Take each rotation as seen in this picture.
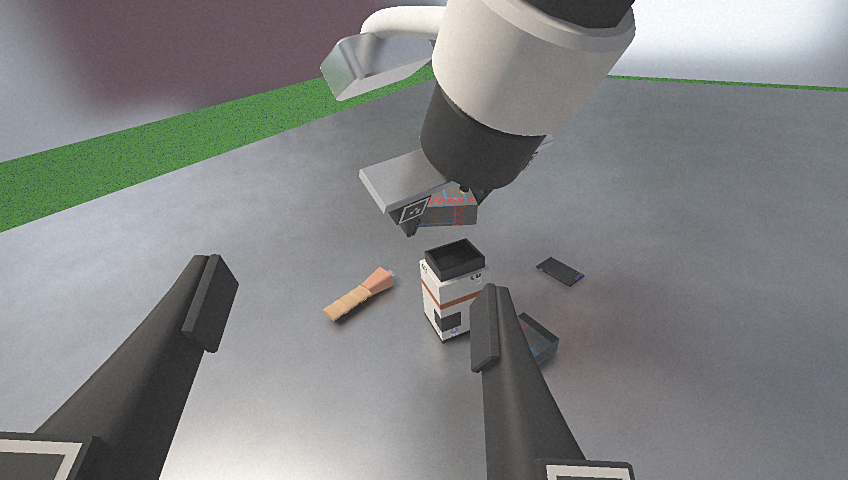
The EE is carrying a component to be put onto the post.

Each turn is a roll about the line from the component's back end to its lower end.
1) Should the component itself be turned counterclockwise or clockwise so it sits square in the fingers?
Counterclockwise

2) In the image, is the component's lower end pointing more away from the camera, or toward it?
Away
